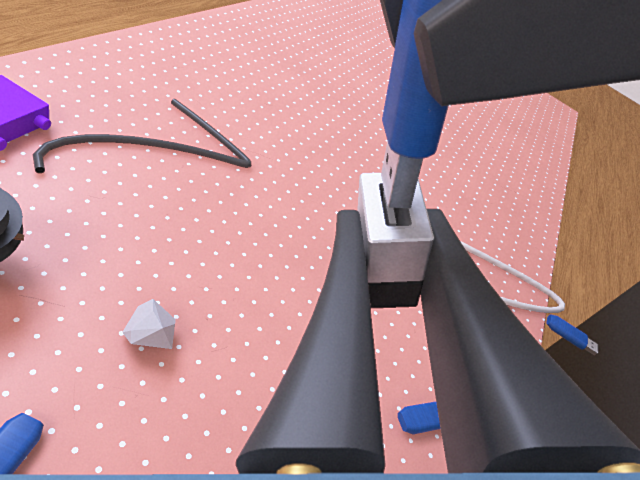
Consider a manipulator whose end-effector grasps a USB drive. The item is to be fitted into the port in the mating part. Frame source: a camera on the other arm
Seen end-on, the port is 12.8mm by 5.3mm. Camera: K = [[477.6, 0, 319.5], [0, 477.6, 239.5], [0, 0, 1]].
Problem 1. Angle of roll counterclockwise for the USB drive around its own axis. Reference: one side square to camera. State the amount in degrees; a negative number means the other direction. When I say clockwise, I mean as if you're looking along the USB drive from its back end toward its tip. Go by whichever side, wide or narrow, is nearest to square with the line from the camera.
14.4
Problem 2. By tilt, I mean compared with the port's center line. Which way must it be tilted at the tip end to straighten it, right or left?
right
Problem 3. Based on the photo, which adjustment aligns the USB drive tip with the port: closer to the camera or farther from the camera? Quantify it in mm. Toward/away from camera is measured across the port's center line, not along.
Closer, 0.2 mm
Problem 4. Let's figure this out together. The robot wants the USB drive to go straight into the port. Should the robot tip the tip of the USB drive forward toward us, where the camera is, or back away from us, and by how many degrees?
Back away from us, 10.6 degrees.
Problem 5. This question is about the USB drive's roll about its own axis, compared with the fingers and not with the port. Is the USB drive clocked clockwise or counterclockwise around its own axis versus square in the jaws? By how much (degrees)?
Clockwise, 6.6 degrees
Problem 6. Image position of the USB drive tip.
[395, 191]
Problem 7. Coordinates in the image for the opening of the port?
[394, 203]
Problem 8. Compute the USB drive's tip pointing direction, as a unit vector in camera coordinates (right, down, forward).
[-0.09, 0.78, 0.62]
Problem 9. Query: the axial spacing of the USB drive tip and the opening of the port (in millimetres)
3.1 mm
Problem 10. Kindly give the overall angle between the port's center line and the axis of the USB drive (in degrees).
11.4 degrees
